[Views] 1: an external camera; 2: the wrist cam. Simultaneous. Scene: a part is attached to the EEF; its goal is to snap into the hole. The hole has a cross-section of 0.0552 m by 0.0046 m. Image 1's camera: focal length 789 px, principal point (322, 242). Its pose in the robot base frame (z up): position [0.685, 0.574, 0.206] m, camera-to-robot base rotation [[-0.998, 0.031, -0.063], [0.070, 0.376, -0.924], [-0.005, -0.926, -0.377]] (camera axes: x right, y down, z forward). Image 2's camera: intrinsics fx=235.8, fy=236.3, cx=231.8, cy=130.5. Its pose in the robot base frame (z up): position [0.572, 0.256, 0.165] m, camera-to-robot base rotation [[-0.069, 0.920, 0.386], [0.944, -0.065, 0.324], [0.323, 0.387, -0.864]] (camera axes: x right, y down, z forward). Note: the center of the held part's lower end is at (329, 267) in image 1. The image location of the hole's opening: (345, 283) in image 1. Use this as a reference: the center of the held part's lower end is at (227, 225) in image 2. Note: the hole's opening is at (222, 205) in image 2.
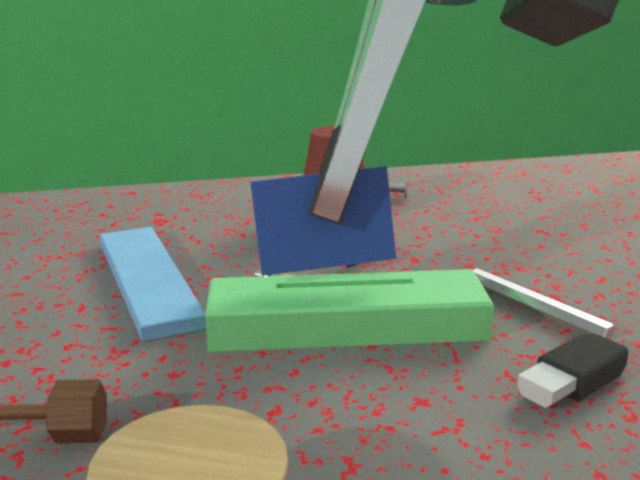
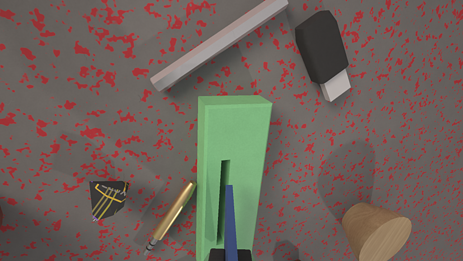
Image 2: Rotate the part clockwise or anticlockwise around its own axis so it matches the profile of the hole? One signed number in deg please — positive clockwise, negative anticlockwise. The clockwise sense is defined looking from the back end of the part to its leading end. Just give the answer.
+3
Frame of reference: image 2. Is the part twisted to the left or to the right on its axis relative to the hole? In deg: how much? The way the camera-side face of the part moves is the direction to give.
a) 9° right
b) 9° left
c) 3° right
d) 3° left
d
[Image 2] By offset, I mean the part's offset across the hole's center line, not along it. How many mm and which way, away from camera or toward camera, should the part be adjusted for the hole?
6.2 mm toward the camera.
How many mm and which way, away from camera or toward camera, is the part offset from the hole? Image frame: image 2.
6.2 mm away from the camera.
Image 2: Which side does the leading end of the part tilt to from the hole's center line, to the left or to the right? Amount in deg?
17° right
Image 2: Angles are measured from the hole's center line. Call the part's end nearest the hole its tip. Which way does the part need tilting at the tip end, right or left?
Left
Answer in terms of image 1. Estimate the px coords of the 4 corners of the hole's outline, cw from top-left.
(276, 283), (412, 278), (414, 283), (276, 288)
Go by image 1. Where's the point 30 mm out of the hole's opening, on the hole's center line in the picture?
(345, 213)
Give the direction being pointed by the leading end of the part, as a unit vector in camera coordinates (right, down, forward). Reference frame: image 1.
[0.11, 0.99, 0.11]
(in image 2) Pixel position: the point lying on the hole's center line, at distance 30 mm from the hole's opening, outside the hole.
(243, 253)
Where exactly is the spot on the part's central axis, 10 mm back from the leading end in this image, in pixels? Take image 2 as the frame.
(228, 243)
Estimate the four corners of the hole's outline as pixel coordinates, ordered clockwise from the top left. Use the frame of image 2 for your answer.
(221, 160), (230, 159), (224, 243), (216, 245)
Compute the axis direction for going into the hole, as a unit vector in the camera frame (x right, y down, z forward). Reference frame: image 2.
[-0.32, -0.39, 0.86]
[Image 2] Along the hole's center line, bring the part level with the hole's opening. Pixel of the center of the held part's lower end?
(223, 215)
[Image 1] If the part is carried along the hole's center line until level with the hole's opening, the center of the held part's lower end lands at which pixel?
(329, 284)
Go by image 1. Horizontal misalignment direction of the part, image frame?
left
